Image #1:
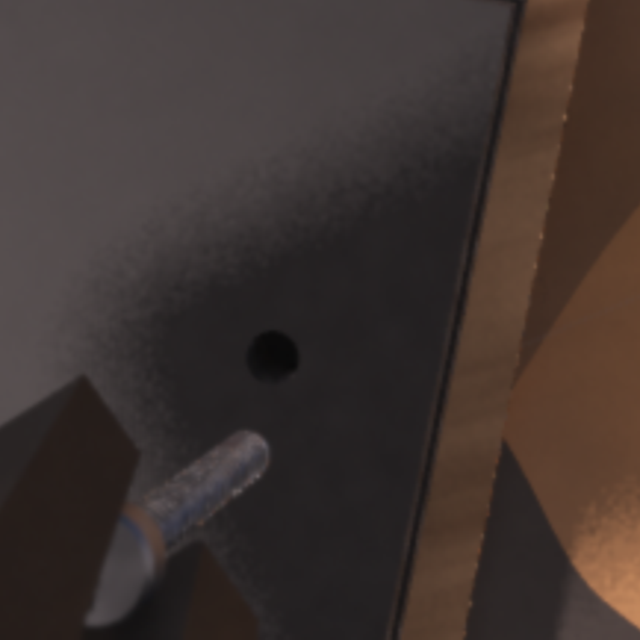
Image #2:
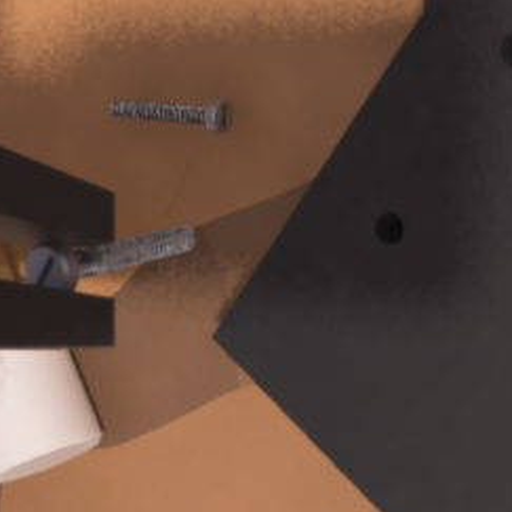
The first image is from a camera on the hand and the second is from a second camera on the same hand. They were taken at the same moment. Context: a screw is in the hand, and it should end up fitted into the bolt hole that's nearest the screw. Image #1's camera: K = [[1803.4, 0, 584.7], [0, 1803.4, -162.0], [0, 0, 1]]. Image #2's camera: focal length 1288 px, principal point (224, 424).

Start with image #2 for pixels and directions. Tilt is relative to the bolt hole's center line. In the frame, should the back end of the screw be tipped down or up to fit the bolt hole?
up
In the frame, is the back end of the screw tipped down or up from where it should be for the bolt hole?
down
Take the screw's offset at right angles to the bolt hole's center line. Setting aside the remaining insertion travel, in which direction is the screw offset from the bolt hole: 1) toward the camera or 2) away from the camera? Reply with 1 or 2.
2
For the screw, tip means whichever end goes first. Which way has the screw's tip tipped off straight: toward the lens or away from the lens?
Away from the lens, by 2°.
